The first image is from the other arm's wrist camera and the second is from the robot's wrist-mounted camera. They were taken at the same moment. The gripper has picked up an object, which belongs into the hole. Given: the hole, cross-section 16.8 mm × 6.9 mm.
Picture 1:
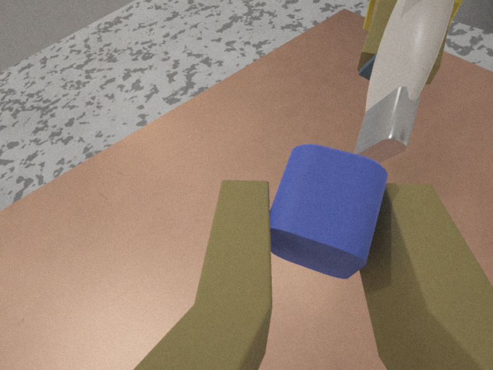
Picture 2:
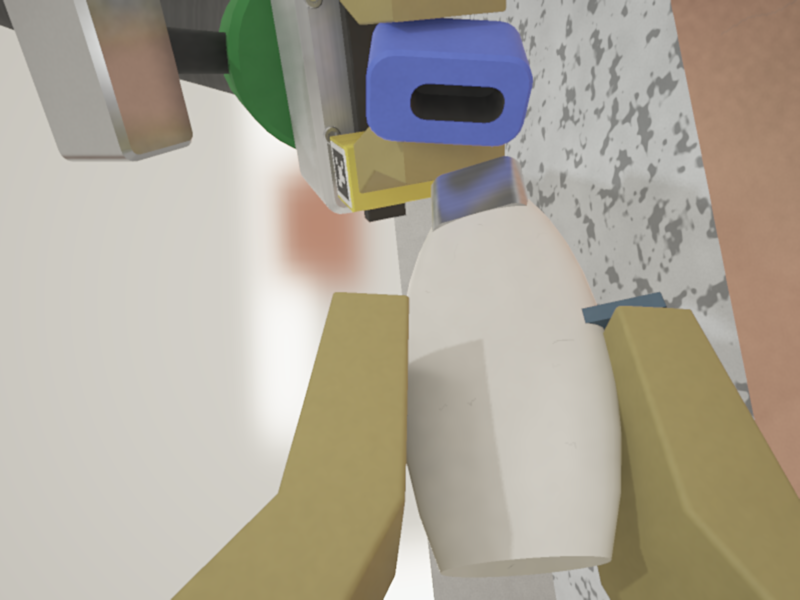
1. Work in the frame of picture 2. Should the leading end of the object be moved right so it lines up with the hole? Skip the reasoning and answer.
No
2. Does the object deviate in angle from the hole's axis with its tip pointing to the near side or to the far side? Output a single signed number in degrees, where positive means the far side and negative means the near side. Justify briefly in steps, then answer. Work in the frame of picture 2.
Tip at [475, 178]
50 mm back along its center line: [507, 444]
If it were straight, that would be at [507, 444]
The difference has a component of 0.0 px to the near side
At about 4.37 px/mm, that's 0.0 / 4.37 = 0.0 mm
Its rear end leans asin(0.0 / 50) = 0° that way
So: 0
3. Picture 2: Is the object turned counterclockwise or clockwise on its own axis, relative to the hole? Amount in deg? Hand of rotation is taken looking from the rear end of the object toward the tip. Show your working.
Across its tip, its midline runs from [434, 190] to [518, 165]
Matched to the hole, that would run from [432, 176] to [518, 180]
So it's rolled about 24° counterclockwise
So: Counterclockwise, 24°
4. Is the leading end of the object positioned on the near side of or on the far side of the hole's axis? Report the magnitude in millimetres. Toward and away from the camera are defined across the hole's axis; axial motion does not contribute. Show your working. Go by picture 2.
Picture 2: tip at [475, 178], hole at [457, 103]
Picture 1: tip at [377, 153], hole at [332, 185]
Let g be the gap along the axis, d the offset away from picture 2's camera, and s the offset to the right in picture 2
s ≈ 1.7 mm
In picture 2 it looks 12.5 mm out along the axis: 0.46 g + 0.89 d - 0.02 s = 12.5
In picture 1 it looks 9.6 mm out along the axis: 0.92 g - 0.08 d - 0.38 s = 9.6
Solving: g = 11.8 mm, d = 8.0 mm
So: Far side, 8.0 mm
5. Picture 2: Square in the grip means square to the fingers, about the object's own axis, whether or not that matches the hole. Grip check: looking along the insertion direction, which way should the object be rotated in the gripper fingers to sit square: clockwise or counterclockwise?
Clockwise
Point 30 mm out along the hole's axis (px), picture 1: [366, 73]
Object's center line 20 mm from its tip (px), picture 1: [396, 83]
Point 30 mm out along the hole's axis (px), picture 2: [467, 208]
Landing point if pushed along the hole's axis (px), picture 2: [471, 141]
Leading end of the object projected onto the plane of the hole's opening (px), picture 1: [364, 201]
